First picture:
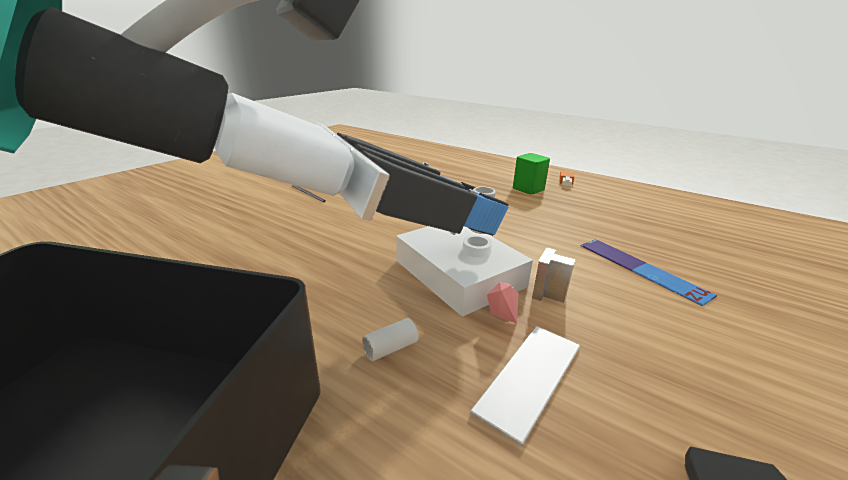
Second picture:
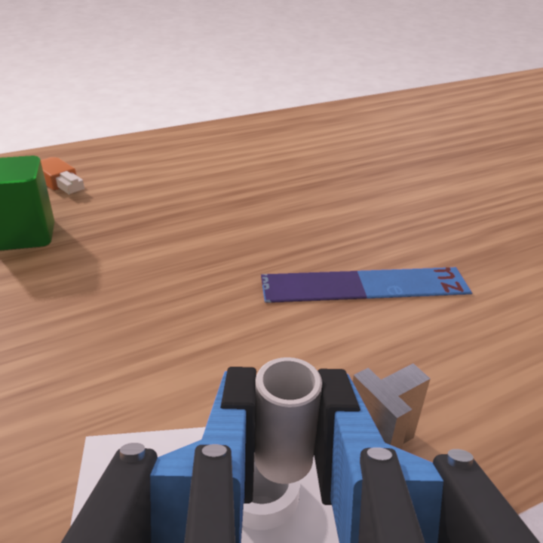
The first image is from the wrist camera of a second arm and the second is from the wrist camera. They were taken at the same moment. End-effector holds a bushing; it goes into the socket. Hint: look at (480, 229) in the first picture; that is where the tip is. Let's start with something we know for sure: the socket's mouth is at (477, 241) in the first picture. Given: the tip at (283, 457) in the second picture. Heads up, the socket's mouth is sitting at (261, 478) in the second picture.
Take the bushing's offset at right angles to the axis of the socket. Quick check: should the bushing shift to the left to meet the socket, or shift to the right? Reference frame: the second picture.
It should shift to the left.

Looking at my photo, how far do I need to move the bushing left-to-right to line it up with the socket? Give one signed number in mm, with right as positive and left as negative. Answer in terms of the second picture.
-6 mm

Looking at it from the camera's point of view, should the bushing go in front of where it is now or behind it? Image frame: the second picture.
behind

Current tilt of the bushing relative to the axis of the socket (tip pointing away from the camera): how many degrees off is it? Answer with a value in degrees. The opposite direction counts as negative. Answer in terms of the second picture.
0
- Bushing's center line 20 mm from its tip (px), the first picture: (482, 204)
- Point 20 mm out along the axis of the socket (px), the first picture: (479, 218)
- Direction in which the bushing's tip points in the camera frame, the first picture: [-0.02, 0.88, 0.47]
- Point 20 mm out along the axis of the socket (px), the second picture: (263, 435)
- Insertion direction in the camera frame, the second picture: [-0.03, 0.81, 0.59]
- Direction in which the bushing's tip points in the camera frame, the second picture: [-0.03, 0.81, 0.59]
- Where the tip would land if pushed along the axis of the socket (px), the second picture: (281, 487)
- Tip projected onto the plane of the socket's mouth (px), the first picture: (478, 245)
